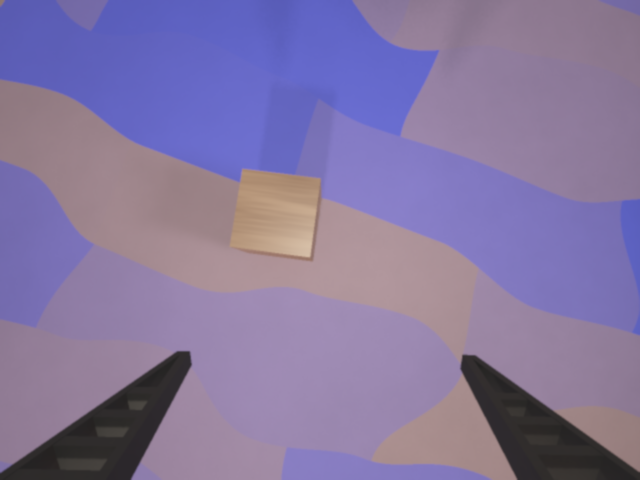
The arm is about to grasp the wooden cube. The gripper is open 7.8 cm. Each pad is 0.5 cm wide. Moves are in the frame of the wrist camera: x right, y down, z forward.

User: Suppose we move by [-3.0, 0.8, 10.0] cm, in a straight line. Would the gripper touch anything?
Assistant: Yes
